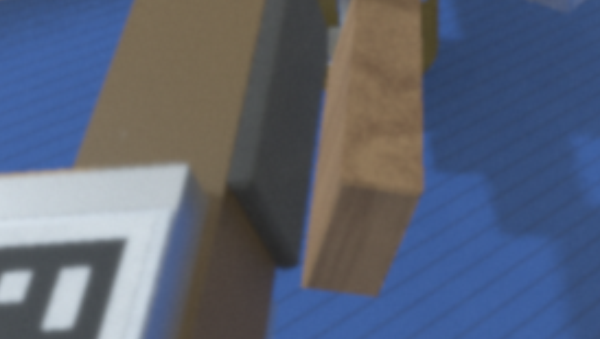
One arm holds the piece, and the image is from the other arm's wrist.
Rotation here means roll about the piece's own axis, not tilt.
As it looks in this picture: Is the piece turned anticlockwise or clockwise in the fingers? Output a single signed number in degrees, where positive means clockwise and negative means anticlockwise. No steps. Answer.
17.2
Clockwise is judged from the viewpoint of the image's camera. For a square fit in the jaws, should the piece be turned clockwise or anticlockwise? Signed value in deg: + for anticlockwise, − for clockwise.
17.2
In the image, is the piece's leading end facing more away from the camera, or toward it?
Toward
